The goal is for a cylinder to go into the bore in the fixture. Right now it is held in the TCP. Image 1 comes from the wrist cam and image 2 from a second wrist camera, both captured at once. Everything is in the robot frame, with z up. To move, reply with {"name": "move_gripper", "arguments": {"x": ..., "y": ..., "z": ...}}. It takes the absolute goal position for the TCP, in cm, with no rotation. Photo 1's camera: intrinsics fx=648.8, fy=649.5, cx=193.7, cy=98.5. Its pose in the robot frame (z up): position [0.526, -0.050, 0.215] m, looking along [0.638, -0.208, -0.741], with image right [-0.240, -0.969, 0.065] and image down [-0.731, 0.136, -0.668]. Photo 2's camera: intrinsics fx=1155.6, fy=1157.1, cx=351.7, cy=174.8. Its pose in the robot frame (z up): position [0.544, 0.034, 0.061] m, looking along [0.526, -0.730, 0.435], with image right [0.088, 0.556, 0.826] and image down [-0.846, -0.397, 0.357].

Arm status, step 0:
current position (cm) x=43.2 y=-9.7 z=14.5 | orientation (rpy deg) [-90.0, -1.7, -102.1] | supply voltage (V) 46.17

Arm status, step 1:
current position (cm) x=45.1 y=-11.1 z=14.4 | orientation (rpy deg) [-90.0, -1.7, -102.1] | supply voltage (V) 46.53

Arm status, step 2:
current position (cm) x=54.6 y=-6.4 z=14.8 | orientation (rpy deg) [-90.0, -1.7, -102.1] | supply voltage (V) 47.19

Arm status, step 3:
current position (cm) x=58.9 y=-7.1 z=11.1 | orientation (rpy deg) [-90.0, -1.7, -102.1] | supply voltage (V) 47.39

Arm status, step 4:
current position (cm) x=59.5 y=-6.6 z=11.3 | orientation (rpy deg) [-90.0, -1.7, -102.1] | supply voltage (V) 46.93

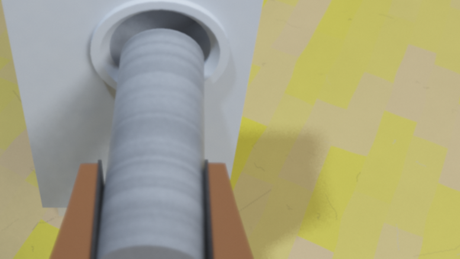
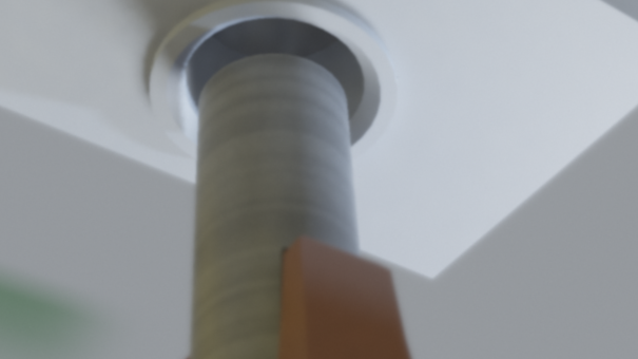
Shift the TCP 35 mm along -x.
{"name": "move_gripper", "arguments": {"x": 56.0, "y": -6.6, "z": 11.3}}

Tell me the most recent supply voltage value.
46.93 V

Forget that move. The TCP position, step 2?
x=54.6 y=-6.4 z=14.8

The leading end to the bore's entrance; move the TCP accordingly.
{"name": "move_gripper", "arguments": {"x": 59.7, "y": -6.6, "z": 11.3}}
